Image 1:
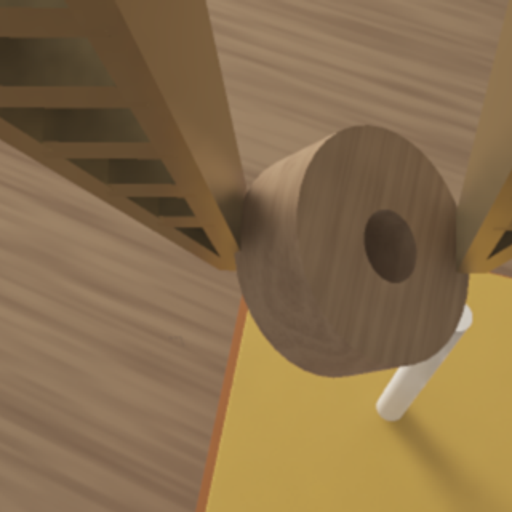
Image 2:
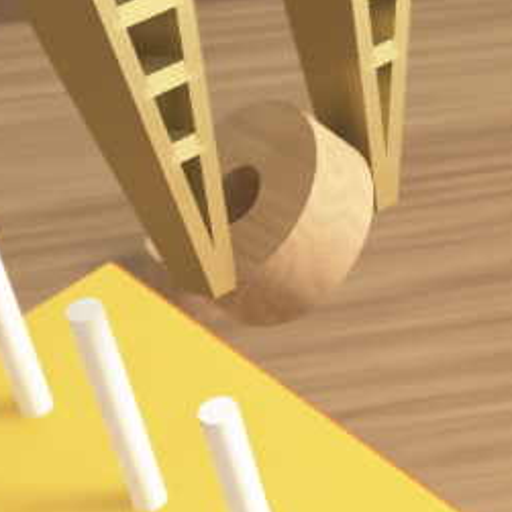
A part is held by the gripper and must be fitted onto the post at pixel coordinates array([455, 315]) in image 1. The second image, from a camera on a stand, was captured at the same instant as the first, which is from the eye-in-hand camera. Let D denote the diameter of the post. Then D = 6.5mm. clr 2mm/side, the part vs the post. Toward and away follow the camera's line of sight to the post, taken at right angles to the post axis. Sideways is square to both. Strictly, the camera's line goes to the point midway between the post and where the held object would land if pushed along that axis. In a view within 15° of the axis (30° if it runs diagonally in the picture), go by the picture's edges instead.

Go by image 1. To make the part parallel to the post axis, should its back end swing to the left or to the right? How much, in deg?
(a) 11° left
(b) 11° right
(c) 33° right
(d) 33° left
d
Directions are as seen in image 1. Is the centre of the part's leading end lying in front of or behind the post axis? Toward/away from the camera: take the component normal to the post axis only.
in front
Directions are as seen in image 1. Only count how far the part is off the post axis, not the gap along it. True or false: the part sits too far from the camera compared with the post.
False
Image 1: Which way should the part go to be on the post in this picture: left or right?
right
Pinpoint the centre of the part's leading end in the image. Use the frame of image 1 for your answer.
(325, 268)
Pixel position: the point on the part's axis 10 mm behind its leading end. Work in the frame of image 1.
(369, 253)
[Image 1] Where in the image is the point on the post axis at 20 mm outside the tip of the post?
(494, 258)
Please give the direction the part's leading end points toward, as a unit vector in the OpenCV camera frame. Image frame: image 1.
[-0.66, 0.07, 0.75]
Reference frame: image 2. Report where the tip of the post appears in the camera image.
(217, 410)
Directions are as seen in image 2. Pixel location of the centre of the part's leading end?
(293, 233)
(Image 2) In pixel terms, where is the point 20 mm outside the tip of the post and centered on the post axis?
(189, 317)
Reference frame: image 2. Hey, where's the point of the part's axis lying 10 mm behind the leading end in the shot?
(254, 206)
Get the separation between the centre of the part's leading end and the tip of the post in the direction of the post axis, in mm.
17.1
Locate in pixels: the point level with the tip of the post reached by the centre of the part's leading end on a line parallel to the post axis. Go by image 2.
(314, 312)
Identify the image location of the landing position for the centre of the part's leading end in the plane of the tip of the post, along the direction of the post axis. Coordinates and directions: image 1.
(307, 317)
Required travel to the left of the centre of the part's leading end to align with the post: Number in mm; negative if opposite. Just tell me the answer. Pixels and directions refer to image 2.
20.1
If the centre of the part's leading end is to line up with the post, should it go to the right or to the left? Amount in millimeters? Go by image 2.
20.1 mm left
